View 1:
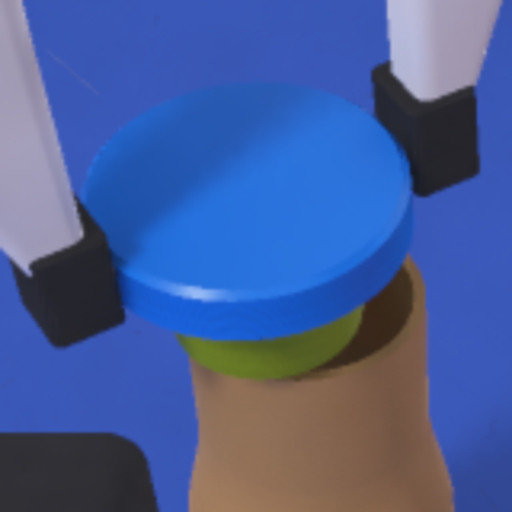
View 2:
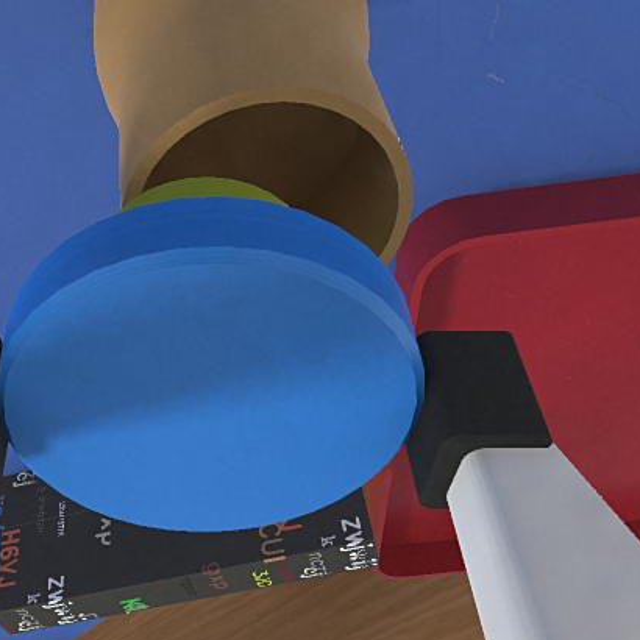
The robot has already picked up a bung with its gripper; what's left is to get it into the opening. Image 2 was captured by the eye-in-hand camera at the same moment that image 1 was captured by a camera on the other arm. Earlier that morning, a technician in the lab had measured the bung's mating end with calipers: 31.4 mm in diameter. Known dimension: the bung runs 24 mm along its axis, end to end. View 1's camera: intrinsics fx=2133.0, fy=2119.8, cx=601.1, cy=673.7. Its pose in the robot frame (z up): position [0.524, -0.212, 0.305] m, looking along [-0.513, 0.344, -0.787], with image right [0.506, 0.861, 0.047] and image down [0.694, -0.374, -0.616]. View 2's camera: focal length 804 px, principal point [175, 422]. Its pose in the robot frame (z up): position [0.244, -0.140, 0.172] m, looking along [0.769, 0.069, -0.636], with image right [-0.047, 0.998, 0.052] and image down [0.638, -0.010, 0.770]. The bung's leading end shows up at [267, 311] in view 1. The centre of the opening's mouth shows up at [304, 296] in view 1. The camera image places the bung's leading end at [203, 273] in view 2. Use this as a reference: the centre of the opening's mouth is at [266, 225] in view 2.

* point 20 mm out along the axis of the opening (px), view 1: [295, 187]
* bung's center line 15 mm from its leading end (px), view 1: [254, 232]
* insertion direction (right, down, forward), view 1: [-0.05, 0.62, 0.79]
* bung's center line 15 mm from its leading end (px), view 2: [206, 361]
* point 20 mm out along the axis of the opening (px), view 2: [289, 341]
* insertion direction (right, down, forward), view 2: [-0.05, -0.77, 0.64]
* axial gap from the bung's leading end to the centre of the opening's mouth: 3.7 mm
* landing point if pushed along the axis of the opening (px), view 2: [201, 254]
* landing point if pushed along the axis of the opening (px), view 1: [269, 330]
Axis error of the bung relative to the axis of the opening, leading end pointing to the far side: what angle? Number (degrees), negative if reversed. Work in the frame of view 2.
1
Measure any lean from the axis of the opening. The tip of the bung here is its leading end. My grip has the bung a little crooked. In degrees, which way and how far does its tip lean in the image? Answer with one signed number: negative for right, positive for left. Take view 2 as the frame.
-3°
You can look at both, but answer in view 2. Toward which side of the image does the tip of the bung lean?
Right
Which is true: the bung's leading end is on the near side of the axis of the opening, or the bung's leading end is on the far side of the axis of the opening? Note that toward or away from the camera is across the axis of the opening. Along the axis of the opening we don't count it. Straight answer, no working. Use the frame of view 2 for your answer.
far side
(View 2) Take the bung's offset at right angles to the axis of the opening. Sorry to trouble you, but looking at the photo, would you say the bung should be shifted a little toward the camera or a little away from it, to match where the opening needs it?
toward
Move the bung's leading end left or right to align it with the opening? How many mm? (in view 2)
8.4 mm right
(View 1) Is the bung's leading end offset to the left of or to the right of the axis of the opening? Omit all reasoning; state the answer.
left
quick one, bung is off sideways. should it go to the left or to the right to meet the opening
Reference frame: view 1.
to the right
